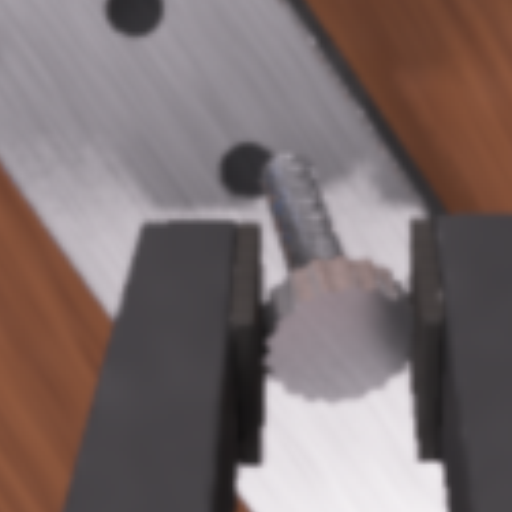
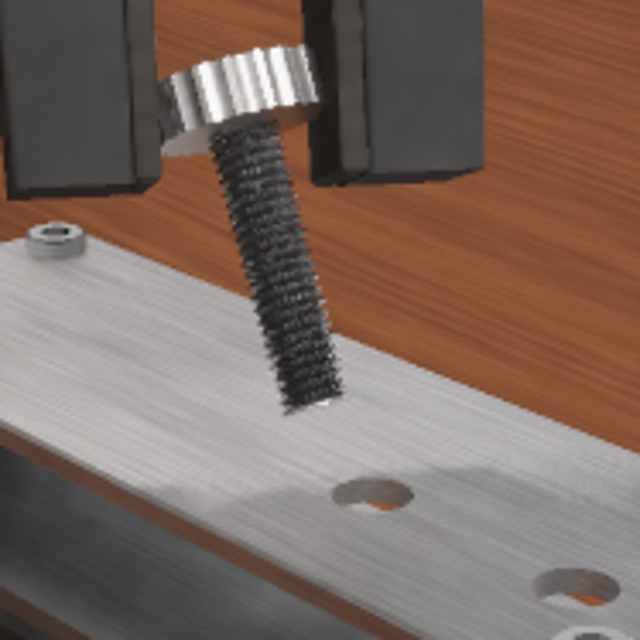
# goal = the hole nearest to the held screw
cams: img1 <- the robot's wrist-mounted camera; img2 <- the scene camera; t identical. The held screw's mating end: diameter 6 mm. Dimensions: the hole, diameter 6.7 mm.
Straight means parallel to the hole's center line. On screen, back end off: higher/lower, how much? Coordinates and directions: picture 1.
Lower, 27°
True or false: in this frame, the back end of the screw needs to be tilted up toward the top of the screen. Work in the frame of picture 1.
True
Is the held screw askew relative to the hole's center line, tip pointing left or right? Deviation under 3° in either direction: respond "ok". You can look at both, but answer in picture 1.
left
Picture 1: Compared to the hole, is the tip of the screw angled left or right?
Left.
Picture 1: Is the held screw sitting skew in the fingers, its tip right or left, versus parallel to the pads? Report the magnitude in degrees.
11° left
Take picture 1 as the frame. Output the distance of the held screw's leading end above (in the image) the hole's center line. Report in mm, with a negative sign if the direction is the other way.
0.6
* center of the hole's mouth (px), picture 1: (248, 171)
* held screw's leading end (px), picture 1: (287, 175)
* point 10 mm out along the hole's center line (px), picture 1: (243, 184)
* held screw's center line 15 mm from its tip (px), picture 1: (315, 262)
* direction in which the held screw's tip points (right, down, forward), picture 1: [-0.18, -0.66, 0.73]
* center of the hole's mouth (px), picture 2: (372, 494)
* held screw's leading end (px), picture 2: (317, 409)
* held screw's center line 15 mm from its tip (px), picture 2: (268, 227)
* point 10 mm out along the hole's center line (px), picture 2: (374, 379)
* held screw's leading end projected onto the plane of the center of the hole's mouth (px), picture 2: (316, 500)
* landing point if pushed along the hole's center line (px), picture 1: (289, 166)
